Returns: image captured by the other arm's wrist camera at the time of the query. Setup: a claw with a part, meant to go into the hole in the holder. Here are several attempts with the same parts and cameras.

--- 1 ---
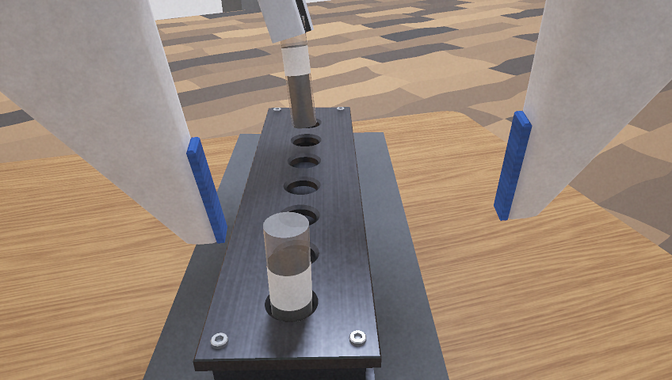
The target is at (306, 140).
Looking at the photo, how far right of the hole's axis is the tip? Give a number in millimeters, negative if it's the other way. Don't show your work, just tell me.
0
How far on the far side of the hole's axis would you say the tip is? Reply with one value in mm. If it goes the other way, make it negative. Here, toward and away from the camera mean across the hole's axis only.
-2
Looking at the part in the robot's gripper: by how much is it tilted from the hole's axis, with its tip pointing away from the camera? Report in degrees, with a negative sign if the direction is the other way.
-9
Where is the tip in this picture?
(304, 125)
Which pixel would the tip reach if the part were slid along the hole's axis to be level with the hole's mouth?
(305, 141)
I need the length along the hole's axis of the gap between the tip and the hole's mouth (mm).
8

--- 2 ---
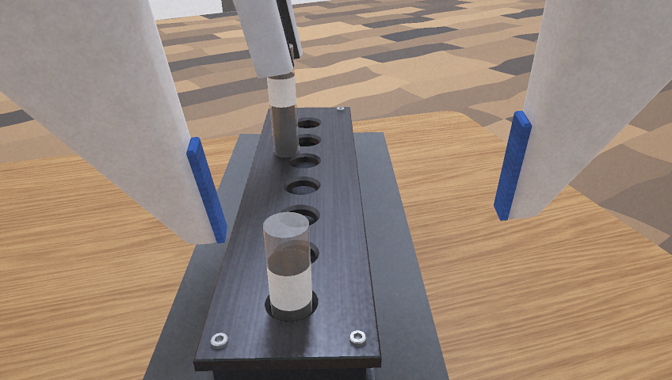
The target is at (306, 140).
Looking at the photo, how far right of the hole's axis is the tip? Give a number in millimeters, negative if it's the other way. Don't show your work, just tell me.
-9
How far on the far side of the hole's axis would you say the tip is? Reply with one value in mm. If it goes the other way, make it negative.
-13
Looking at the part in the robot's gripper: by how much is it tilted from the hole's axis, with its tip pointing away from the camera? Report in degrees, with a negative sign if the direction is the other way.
1
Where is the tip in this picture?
(286, 152)
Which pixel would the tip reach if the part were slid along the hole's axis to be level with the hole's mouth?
(286, 152)
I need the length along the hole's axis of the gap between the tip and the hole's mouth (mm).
0

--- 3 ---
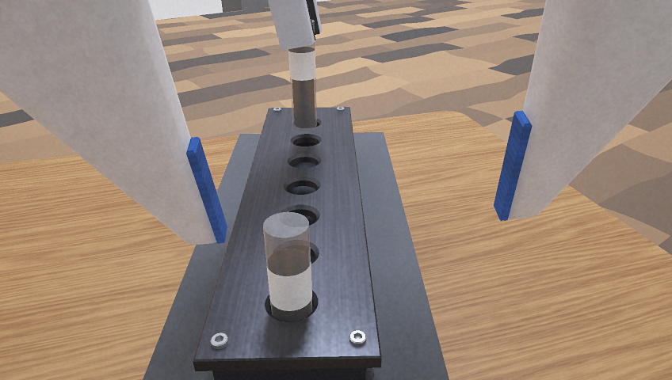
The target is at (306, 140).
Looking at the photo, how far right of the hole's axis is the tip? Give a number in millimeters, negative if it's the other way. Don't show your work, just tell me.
0
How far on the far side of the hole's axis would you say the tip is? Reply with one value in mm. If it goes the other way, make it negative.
0
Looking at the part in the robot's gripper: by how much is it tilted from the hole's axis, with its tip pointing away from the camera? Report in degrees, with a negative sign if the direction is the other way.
0
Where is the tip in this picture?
(305, 126)
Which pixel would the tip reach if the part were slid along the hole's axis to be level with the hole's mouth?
(305, 140)
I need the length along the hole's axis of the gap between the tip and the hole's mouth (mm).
7

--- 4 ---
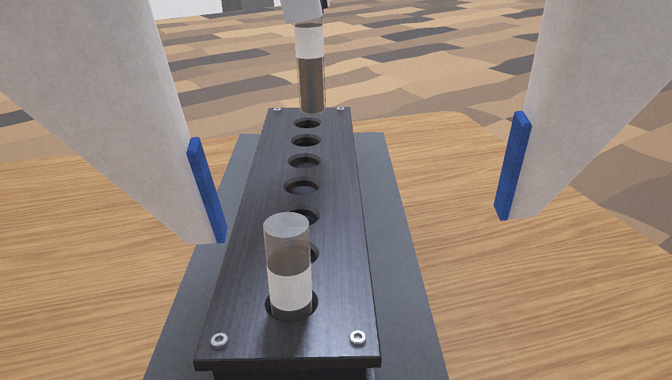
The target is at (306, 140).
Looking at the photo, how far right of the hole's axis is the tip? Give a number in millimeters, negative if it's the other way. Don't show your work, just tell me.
4
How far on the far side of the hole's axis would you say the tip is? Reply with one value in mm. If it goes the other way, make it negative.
-15
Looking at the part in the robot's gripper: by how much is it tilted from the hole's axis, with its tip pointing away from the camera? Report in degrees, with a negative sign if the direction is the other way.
-3
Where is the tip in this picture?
(312, 111)
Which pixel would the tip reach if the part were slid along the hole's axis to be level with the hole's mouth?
(314, 153)
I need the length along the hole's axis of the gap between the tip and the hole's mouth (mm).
20

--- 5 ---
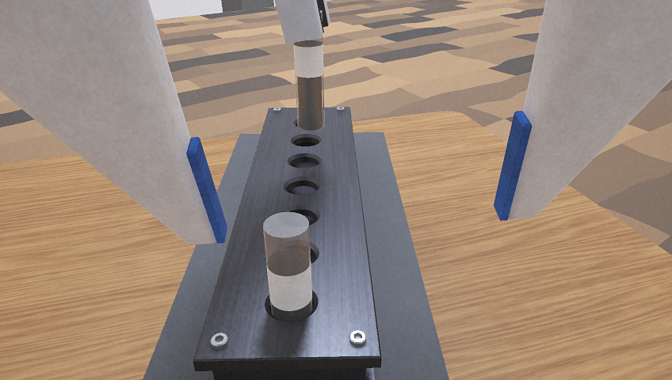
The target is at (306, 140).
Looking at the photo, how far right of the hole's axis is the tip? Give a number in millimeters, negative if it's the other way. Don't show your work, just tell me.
3
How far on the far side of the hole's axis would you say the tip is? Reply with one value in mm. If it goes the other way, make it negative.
-19
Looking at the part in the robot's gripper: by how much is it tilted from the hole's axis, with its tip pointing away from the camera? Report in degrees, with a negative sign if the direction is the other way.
0
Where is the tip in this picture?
(311, 128)
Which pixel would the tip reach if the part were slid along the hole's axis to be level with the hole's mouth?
(312, 157)
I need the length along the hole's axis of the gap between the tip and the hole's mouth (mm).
14

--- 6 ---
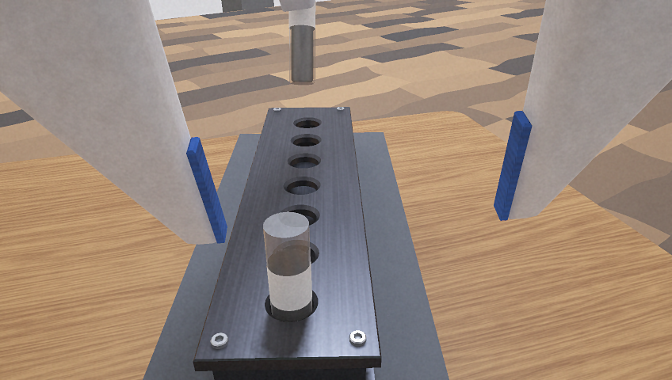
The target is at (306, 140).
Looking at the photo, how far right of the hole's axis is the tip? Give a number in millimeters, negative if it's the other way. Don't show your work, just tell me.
-1
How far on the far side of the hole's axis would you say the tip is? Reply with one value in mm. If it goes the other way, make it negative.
-3
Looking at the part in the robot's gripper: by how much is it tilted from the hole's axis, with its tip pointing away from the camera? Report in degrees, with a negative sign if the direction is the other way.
-25
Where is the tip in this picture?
(302, 83)
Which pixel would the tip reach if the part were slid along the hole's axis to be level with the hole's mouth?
(304, 143)
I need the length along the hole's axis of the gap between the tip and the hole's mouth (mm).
29

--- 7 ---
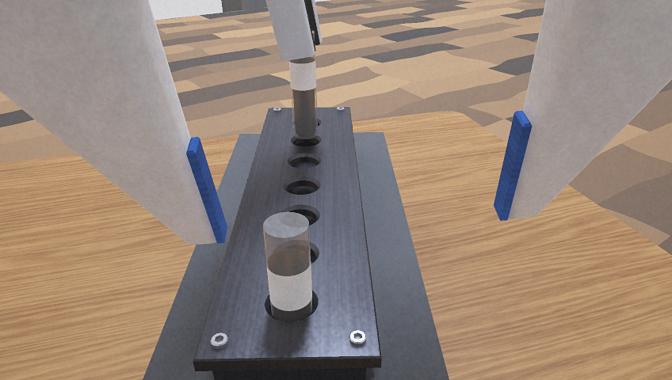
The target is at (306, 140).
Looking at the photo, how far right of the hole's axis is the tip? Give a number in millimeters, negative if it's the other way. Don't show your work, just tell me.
0
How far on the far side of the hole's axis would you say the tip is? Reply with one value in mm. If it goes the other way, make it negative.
0
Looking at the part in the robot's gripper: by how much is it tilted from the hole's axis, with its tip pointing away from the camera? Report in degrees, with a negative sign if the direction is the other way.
0
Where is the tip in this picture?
(305, 134)
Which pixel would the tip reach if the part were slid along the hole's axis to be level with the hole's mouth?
(306, 139)
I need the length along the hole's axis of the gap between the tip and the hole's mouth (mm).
3

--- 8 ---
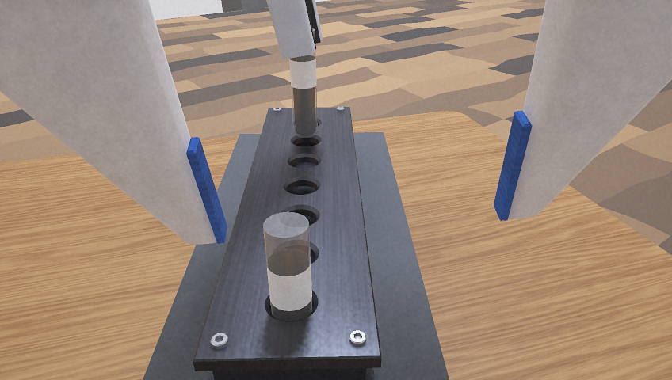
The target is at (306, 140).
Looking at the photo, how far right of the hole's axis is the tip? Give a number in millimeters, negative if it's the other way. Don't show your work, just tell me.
0
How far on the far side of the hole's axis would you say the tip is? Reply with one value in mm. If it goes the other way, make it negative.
0
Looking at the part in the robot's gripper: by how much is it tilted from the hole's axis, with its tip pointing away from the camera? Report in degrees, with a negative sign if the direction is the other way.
0
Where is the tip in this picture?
(305, 133)
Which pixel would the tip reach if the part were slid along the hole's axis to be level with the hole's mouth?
(306, 140)
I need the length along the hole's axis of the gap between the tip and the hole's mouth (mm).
3
